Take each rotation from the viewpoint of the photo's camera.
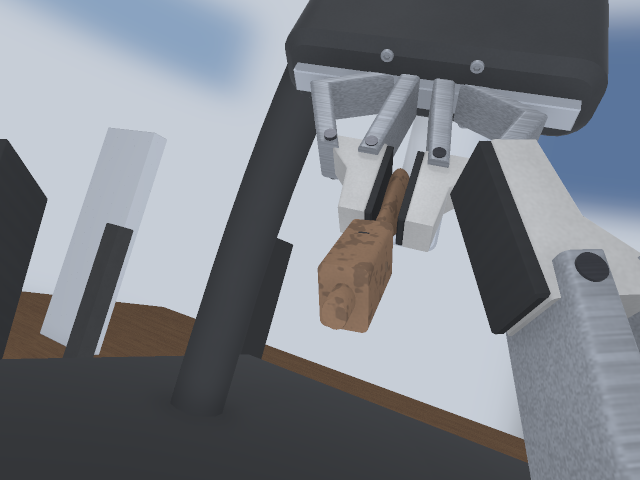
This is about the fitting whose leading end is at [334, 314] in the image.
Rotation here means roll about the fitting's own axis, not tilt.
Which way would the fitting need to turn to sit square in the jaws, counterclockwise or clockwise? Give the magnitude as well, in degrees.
8 degrees clockwise
